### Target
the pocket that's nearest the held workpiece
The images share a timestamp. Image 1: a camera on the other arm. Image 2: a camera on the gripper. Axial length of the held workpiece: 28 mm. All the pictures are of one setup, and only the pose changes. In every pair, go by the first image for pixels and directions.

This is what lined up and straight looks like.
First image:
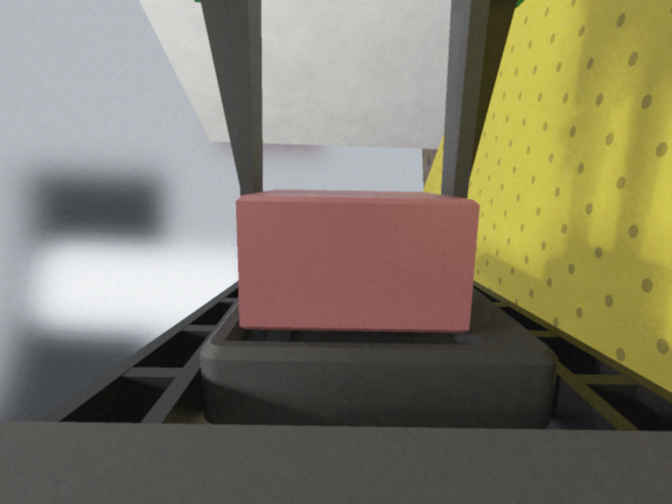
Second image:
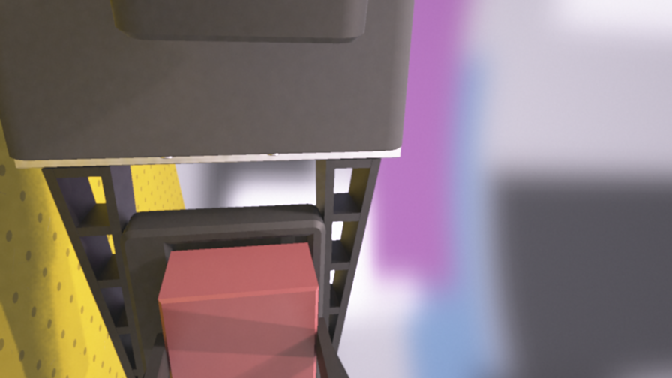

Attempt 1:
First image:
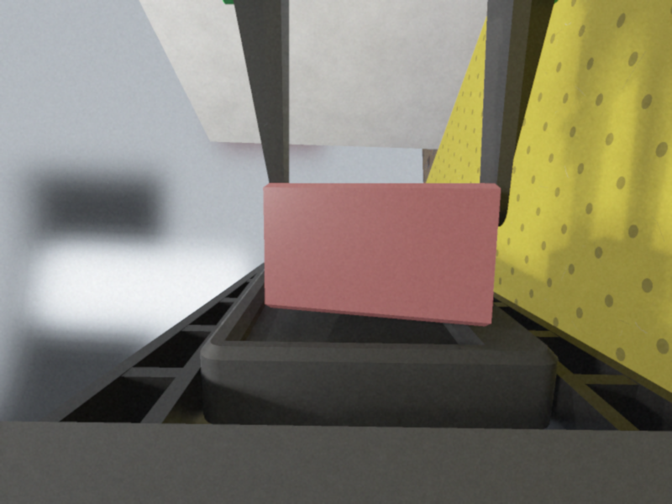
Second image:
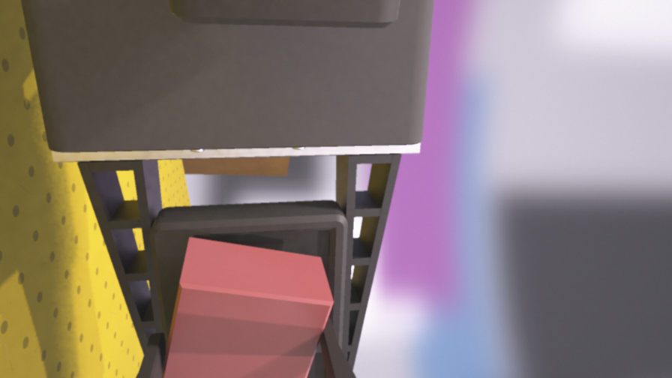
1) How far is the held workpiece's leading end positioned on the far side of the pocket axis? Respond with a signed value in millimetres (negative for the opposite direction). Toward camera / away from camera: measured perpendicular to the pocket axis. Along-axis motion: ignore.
1.4
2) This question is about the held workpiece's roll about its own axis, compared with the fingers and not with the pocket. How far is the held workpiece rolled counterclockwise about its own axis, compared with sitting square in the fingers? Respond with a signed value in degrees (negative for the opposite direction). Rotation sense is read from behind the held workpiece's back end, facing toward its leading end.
-15
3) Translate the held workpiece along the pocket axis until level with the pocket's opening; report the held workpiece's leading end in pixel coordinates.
[384, 301]
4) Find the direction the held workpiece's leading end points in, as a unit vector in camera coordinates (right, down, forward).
[-0.01, 0.99, 0.14]

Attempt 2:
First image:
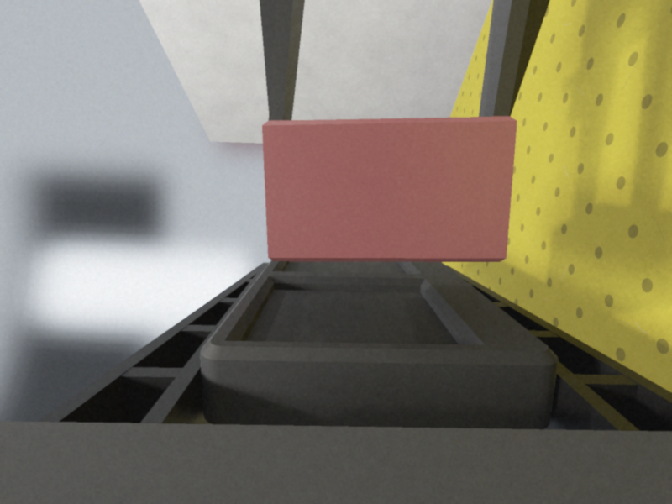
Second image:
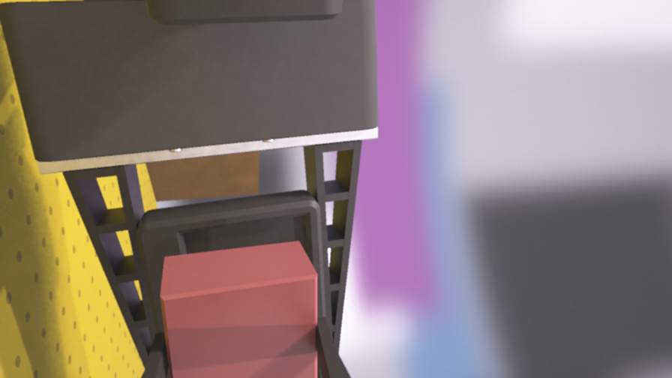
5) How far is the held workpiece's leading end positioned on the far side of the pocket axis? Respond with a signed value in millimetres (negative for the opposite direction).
0.8
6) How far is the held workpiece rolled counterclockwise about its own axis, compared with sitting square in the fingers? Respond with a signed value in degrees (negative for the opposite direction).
0
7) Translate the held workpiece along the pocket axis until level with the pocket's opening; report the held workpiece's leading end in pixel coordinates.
[376, 301]
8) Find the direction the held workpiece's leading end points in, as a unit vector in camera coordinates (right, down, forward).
[0.01, 0.98, 0.19]
